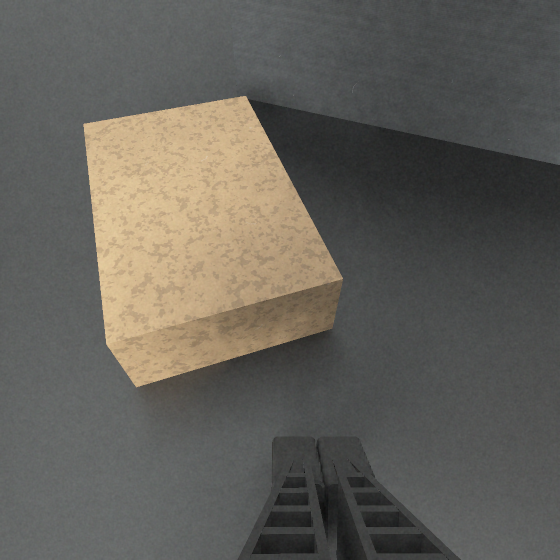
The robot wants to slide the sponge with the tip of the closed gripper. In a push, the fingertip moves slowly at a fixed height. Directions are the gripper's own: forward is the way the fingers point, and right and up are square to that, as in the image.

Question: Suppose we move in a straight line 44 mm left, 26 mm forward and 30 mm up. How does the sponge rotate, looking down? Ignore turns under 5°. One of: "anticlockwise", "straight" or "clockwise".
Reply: clockwise

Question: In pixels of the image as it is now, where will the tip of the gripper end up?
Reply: (166, 326)

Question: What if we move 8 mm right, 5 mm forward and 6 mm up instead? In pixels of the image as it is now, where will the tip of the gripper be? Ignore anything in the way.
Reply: (343, 431)

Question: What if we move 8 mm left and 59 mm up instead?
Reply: (286, 227)

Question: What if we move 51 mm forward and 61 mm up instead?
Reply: (304, 227)
